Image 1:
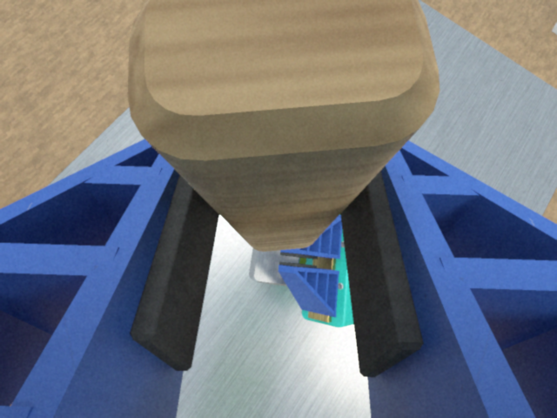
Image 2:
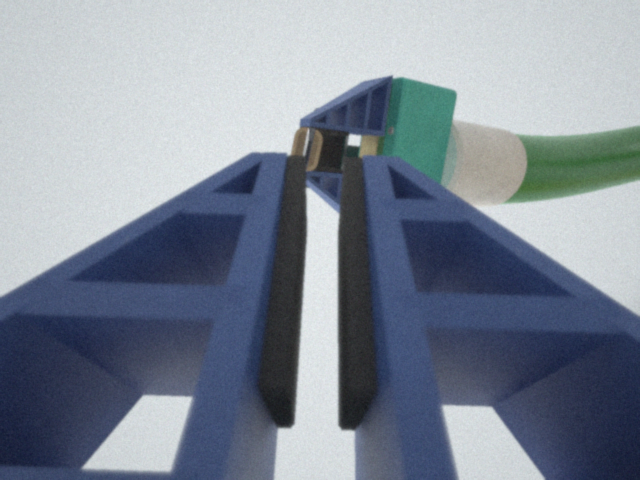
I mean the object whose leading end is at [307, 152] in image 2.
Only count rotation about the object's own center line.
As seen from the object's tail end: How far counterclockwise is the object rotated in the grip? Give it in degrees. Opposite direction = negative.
7
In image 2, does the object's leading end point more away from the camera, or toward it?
toward
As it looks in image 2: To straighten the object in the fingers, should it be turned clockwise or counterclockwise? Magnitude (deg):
7° counterclockwise
